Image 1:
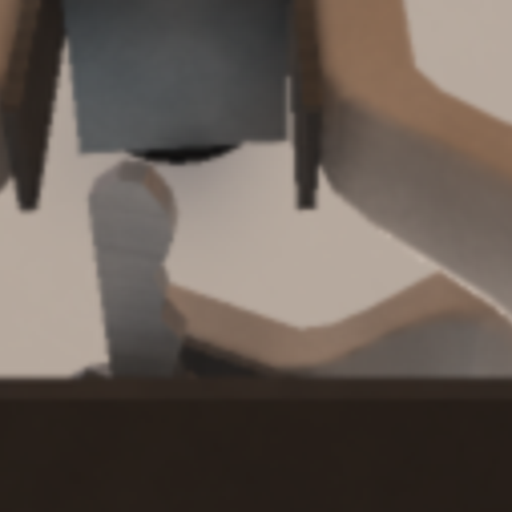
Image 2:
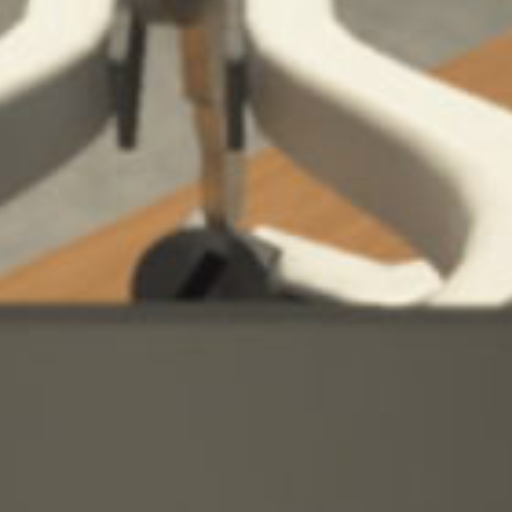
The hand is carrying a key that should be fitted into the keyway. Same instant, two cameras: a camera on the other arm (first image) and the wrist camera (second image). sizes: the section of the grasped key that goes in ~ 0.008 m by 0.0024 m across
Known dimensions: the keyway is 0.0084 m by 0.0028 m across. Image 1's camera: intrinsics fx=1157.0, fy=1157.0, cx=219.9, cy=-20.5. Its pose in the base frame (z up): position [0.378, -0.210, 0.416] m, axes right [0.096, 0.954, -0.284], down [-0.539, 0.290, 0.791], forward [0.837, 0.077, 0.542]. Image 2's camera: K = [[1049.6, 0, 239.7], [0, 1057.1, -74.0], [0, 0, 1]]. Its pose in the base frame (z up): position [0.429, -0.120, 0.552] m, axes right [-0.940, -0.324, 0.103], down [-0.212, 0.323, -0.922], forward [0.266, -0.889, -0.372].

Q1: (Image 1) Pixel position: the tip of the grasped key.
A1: x=133, y=171
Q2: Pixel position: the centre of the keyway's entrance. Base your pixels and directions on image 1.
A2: x=181, y=108
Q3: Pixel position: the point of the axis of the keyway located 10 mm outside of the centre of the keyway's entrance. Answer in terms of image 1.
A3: x=185, y=195
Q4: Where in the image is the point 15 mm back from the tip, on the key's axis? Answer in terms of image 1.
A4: x=143, y=281
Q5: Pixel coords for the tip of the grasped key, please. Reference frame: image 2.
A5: x=228, y=222
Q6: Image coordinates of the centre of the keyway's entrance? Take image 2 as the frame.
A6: x=198, y=285
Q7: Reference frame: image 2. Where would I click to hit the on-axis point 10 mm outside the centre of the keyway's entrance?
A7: x=195, y=225
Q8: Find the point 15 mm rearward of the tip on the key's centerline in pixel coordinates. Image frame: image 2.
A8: x=214, y=119
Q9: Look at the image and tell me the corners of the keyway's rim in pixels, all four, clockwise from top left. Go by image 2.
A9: x=207, y=248, x=230, y=259, x=188, y=324, x=164, y=311
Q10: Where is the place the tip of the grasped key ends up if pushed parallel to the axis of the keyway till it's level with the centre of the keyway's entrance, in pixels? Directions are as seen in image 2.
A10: x=228, y=256
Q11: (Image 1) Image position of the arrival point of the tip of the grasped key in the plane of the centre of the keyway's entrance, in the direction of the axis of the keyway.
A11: x=128, y=118
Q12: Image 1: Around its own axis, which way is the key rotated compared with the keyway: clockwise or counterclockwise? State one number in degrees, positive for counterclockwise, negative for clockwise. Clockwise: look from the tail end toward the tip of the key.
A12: 16
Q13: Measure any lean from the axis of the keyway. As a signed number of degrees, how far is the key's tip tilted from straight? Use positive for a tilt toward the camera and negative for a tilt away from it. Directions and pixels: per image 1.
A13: +5°
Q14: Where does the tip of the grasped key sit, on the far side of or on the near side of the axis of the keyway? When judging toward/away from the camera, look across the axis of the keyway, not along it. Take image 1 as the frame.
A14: near side
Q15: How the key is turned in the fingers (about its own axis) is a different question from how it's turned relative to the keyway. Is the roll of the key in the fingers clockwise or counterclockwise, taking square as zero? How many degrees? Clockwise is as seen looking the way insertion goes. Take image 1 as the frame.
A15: 13° clockwise
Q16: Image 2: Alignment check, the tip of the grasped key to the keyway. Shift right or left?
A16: left
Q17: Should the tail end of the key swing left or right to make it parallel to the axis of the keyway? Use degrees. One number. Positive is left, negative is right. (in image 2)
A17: -4
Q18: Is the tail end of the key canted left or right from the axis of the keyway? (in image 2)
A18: left
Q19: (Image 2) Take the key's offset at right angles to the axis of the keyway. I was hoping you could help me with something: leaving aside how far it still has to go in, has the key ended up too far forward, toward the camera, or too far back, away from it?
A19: back
